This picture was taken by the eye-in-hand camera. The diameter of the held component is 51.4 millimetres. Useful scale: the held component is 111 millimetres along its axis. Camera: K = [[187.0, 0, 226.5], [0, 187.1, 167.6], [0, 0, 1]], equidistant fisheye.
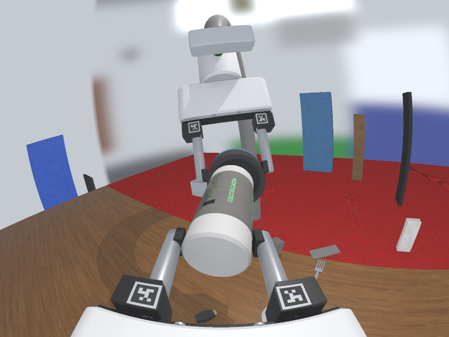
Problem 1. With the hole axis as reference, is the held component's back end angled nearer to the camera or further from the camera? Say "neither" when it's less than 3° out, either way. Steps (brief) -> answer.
Leading end at (231, 184)
50 mm back along its center line: (226, 209)
If it were straight, that would be at (232, 205)
The difference has a component of 4.6 px further from the camera
At about 0.9 px/mm, that's 4.6 / 0.9 = 5.1 mm
Its back end leans asin(5.1 / 50) = 6° that way, so its leading end points nearer to the camera
So: further
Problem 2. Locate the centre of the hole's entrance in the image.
(236, 182)
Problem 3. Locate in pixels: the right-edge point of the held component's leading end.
(251, 184)
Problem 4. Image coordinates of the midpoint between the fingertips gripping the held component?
(218, 237)
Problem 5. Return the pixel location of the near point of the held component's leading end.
(230, 165)
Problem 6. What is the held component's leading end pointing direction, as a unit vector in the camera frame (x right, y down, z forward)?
[0.13, -0.41, 0.90]
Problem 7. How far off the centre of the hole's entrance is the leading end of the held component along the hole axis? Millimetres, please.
Hard to tell from this far: roughly 0 to 10 mm. A closer look would settle it.
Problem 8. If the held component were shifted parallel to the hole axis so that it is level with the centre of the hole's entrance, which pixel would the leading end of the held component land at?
(231, 182)
